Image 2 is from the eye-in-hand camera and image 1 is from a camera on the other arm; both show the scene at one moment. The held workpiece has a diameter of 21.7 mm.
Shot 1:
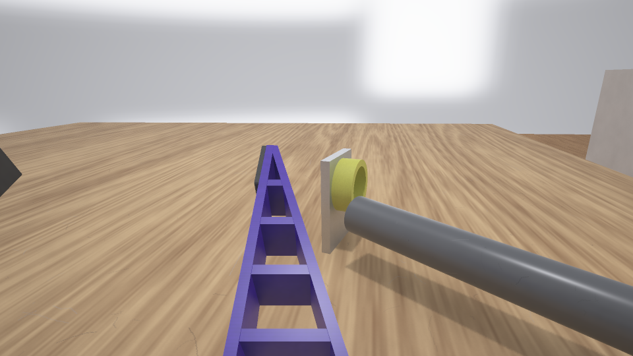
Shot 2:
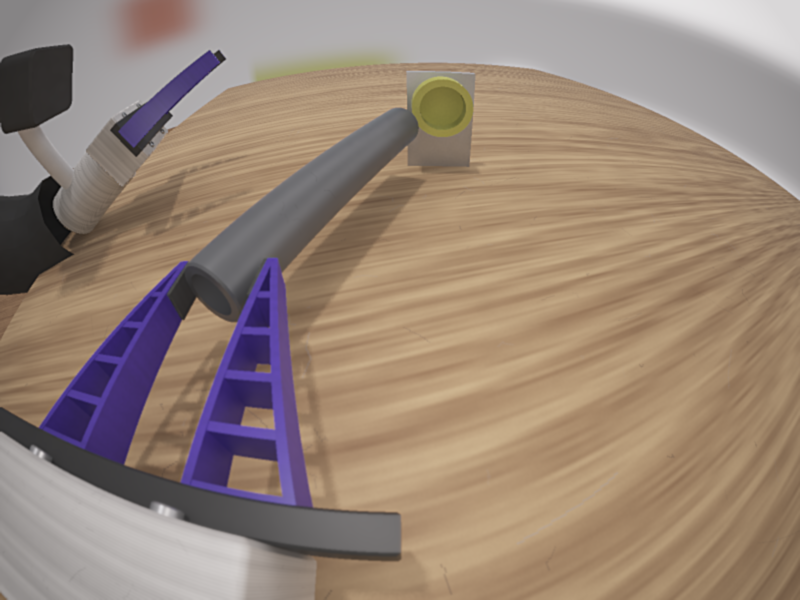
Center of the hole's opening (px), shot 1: [360, 186]
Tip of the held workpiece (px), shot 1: [356, 214]
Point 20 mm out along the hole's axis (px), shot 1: [391, 190]
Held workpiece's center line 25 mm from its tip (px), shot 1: [393, 228]
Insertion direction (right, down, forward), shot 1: [-0.91, -0.11, 0.39]
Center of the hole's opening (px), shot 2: [443, 108]
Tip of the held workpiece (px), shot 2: [399, 126]
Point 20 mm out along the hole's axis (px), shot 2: [447, 116]
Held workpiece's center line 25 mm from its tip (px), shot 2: [380, 140]
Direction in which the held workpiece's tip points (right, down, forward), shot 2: [0.36, -0.67, 0.65]
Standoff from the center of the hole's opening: 6 mm
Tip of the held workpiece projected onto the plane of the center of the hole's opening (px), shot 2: [400, 123]
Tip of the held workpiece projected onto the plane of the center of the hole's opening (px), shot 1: [347, 212]

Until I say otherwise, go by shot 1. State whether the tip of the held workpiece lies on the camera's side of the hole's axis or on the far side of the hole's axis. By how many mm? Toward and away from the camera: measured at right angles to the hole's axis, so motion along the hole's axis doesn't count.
19 mm to the camera's side

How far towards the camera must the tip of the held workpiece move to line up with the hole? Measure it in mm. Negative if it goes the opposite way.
-19

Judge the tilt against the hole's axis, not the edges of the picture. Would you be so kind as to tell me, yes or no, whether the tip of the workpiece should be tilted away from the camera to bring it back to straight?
No

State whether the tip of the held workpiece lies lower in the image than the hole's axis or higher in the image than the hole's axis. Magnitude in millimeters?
17 mm lower

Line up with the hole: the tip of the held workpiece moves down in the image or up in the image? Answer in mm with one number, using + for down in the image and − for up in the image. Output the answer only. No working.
-17

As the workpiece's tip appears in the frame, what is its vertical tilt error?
Tip tilted up

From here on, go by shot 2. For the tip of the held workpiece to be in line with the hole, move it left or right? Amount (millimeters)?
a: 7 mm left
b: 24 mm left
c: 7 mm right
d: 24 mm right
d

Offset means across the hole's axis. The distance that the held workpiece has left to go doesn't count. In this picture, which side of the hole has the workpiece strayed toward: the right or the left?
It has strayed toward the left.
